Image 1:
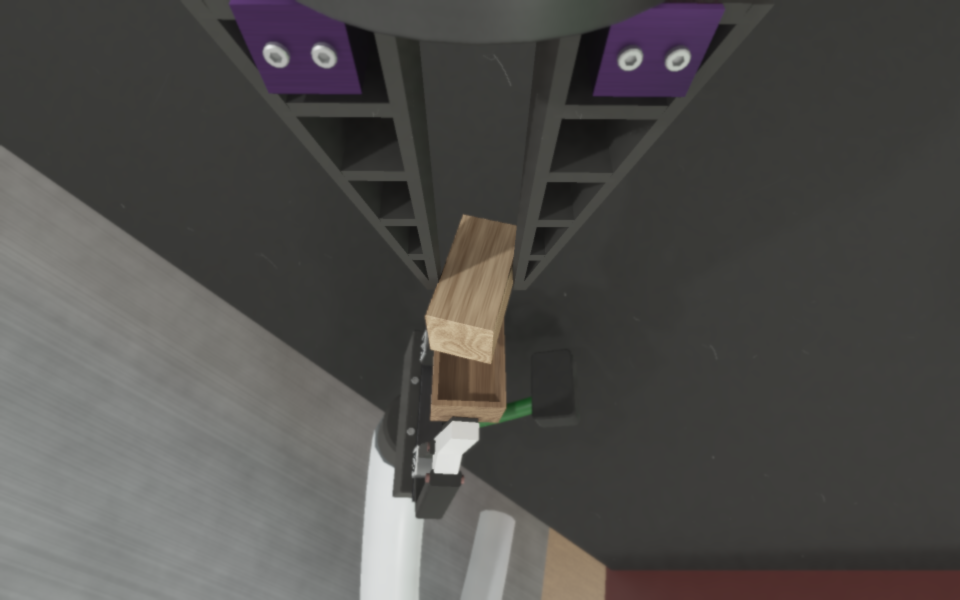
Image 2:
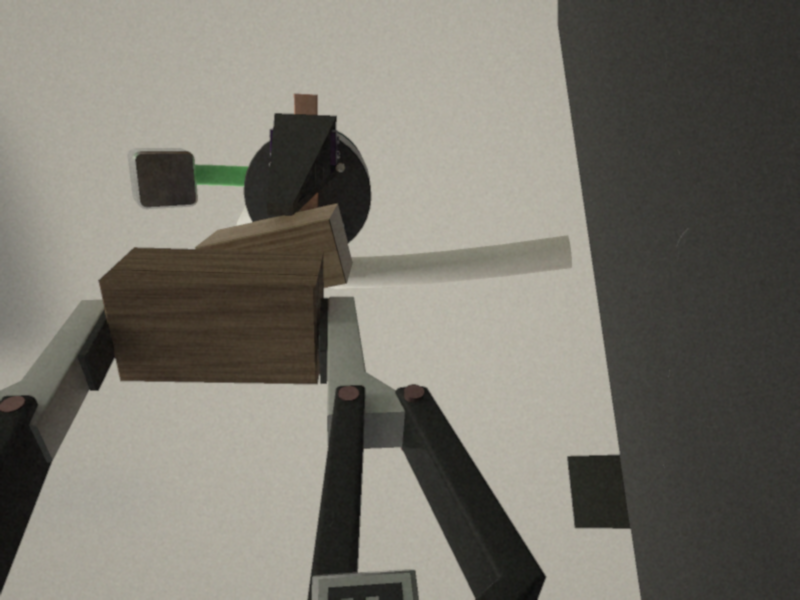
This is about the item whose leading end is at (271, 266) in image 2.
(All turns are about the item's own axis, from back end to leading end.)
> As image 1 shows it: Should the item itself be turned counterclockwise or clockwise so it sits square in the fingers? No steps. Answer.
counterclockwise
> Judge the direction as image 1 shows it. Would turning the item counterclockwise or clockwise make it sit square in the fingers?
counterclockwise
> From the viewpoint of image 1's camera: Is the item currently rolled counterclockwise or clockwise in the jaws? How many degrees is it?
clockwise, 15°
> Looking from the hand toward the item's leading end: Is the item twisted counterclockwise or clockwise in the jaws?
clockwise
